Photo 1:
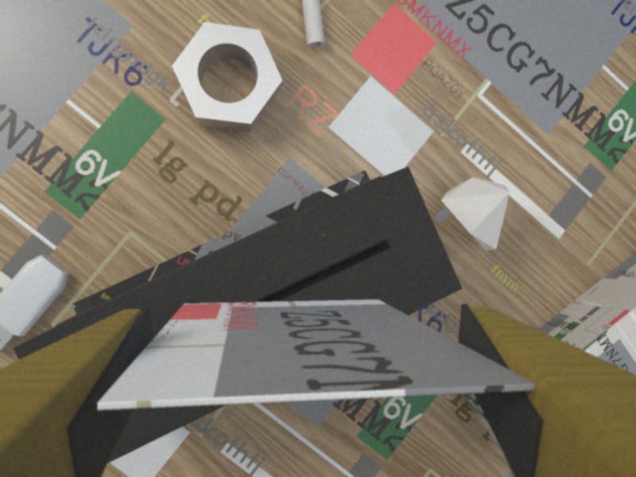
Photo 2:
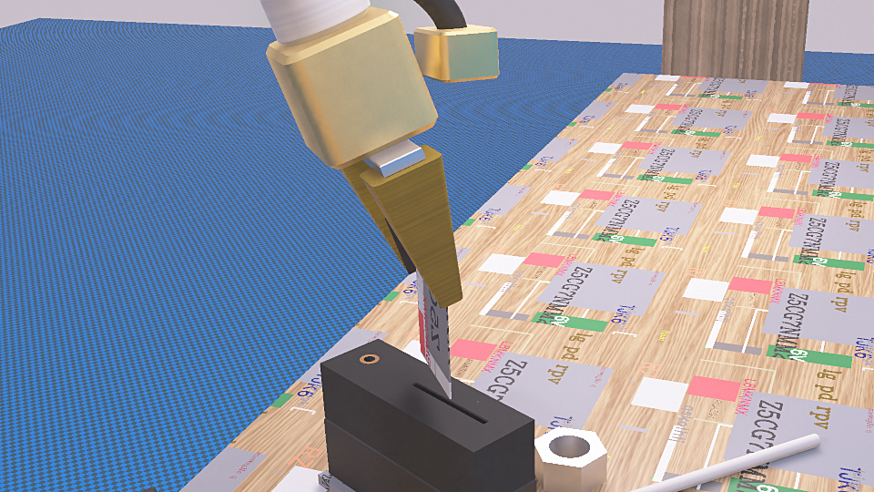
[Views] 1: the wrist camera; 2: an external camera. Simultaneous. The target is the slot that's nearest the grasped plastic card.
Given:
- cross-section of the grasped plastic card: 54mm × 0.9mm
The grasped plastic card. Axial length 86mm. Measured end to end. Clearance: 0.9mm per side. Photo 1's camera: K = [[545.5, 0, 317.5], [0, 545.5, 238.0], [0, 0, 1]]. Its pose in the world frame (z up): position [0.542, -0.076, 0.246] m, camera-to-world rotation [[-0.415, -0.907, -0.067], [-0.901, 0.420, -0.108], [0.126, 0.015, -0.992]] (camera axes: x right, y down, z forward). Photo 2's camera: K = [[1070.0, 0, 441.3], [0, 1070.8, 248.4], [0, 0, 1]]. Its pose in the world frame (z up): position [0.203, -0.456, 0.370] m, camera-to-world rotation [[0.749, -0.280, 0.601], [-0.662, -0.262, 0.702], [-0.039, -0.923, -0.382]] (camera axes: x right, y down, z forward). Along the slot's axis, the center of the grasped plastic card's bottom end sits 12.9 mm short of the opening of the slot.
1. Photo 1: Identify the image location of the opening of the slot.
(307, 282)
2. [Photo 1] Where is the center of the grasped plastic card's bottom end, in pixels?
(283, 303)
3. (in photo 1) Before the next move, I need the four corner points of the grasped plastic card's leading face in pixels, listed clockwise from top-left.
(189, 303), (373, 299), (373, 302), (189, 306)
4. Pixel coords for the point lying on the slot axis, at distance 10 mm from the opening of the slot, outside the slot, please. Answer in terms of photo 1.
(311, 286)
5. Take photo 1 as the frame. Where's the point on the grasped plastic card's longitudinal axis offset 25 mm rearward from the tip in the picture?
(290, 317)
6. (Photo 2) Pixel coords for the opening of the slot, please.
(448, 402)
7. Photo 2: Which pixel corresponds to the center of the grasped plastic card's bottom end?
(435, 374)
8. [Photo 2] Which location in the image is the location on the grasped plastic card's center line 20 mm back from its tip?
(433, 340)
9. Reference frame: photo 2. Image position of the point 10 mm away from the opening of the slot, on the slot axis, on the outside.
(448, 385)
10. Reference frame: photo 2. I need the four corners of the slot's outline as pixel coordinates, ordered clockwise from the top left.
(412, 384), (416, 382), (487, 421), (483, 423)
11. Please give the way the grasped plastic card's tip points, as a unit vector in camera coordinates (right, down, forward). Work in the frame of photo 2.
[0.04, 0.92, 0.38]
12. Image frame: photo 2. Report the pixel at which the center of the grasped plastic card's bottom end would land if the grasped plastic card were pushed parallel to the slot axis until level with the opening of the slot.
(436, 396)
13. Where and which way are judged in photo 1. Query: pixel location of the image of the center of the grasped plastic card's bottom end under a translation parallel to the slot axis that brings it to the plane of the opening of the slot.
(280, 297)
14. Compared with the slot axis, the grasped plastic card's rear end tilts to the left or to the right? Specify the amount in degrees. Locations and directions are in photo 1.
0 deg
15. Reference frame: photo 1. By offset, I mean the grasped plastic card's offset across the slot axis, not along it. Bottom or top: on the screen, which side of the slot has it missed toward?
bottom
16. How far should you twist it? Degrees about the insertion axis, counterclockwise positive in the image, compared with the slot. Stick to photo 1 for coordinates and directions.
+24
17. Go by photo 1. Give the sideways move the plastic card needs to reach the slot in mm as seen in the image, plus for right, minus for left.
+8.2 mm
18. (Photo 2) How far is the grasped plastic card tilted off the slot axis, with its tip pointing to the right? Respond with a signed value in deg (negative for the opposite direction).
0
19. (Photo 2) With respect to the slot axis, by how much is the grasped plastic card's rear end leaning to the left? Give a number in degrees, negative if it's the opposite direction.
0
